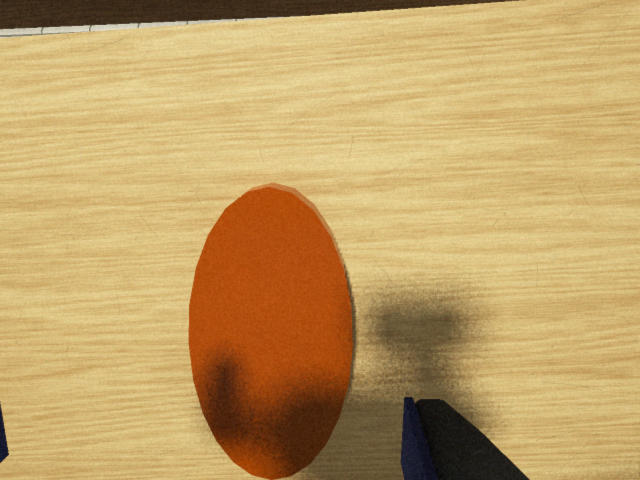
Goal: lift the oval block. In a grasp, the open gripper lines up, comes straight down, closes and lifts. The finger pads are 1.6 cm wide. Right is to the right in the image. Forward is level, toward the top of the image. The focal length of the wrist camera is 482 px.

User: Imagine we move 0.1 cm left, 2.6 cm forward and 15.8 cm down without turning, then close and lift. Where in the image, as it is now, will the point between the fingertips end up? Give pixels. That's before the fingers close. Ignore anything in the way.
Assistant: (274, 197)

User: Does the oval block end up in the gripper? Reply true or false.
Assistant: false

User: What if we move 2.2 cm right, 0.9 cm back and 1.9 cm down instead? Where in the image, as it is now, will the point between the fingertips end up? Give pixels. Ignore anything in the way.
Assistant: (309, 411)

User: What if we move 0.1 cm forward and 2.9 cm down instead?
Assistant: (229, 358)

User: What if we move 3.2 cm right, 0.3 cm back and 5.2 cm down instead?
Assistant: (342, 338)
